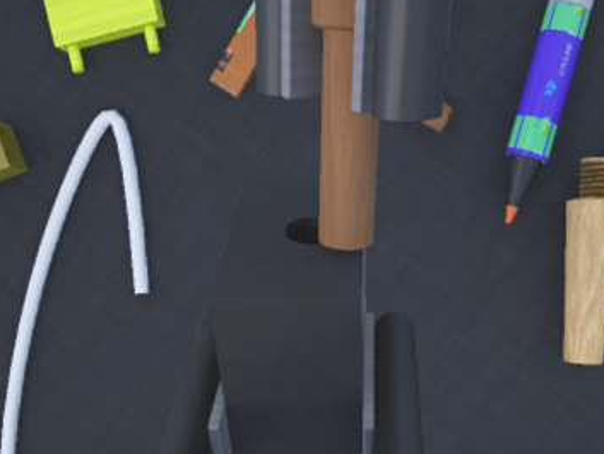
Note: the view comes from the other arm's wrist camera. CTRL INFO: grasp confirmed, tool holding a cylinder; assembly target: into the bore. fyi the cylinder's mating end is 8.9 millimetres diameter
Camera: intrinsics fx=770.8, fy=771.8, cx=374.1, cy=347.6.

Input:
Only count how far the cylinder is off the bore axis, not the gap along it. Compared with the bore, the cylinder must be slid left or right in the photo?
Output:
Left
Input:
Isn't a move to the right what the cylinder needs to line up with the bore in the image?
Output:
No
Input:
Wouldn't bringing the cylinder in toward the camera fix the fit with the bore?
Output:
No
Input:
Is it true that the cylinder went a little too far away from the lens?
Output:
No
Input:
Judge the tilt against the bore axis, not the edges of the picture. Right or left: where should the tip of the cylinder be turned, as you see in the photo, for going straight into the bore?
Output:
right
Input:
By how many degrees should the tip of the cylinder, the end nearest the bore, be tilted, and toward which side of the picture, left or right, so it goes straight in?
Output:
4° to the right
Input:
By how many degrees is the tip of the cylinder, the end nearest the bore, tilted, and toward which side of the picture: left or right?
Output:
4° to the left
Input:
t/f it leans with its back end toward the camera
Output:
false
